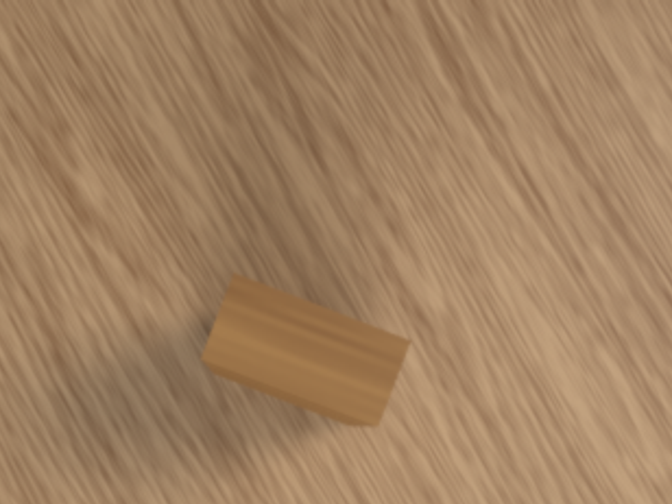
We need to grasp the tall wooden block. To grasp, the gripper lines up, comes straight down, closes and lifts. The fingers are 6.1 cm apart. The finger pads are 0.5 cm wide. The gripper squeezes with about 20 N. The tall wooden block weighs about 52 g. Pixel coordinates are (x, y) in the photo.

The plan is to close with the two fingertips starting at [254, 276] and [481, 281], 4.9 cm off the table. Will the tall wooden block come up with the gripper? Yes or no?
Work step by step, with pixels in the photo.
Way in: clear.
Between the pads: nothing. They close 0.3 cm to the side of it.
Answer: No
